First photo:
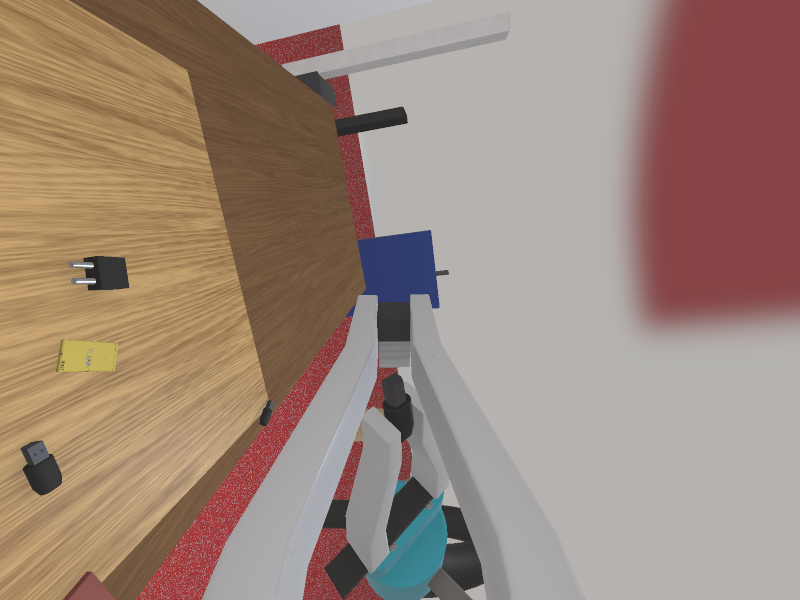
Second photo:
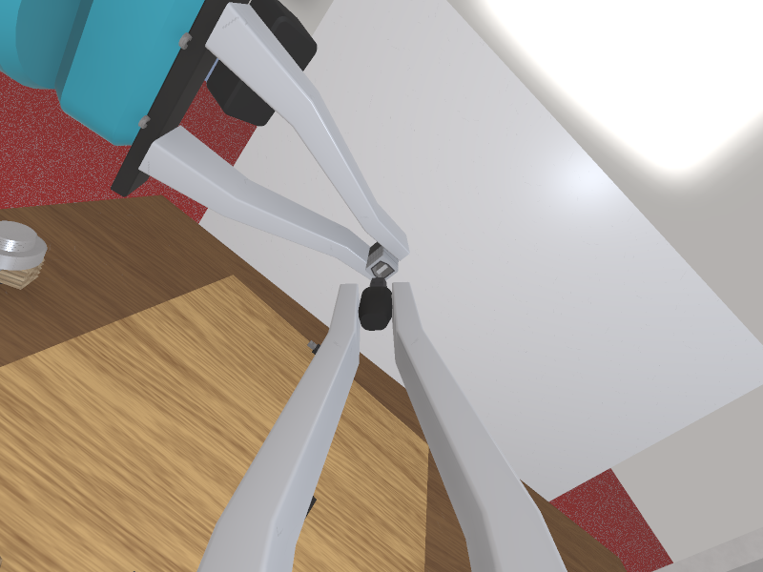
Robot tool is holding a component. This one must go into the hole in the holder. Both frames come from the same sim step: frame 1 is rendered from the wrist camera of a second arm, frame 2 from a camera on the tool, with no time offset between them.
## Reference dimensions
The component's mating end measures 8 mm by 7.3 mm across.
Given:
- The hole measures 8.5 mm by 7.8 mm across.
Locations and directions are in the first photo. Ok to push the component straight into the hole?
Not yet. Swing the component's tail end 6° left and 5° away from the camera, pivoting on its tip. Twist it 39° counterclockwise, as seen from its tail end. Shift the component 0.8 mm right. Then push it straight in.
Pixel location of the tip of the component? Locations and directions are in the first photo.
[393, 379]
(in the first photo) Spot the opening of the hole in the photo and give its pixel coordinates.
[394, 357]
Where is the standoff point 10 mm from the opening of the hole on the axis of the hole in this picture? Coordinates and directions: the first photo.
[394, 375]
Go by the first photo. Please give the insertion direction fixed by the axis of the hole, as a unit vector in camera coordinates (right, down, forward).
[0.00, -0.87, -0.50]
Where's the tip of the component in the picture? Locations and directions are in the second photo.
[378, 284]
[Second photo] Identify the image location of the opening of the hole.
[381, 270]
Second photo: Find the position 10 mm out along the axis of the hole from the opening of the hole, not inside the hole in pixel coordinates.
[380, 281]
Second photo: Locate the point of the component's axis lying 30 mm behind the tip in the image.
[374, 317]
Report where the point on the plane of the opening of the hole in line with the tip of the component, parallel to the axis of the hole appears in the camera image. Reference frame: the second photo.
[380, 270]
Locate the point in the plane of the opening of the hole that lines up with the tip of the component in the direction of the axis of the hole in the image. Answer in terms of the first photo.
[392, 358]
